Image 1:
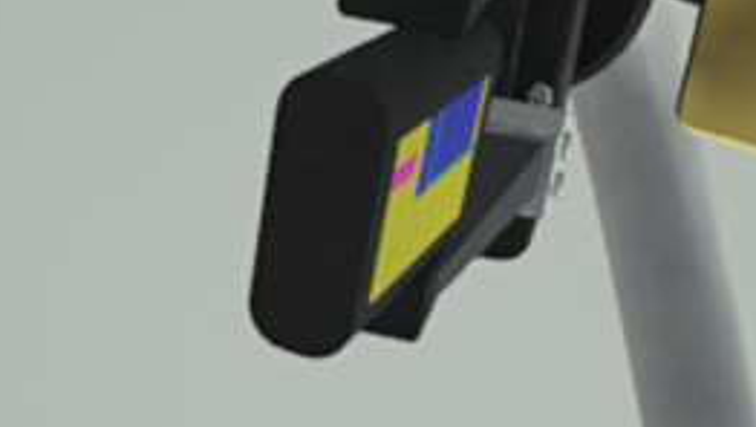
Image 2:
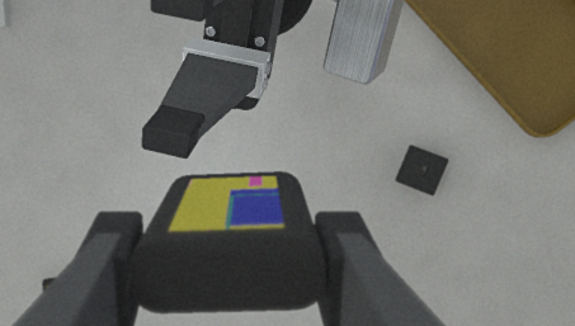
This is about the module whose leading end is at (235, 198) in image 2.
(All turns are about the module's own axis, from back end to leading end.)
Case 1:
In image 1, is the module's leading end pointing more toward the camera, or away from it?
Toward
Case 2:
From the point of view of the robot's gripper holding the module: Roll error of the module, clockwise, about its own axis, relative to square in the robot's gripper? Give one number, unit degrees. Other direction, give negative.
-3
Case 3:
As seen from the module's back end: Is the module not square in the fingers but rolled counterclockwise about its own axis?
Yes
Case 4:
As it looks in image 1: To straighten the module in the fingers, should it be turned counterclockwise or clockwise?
Counterclockwise
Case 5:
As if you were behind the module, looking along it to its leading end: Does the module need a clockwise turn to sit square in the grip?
Yes
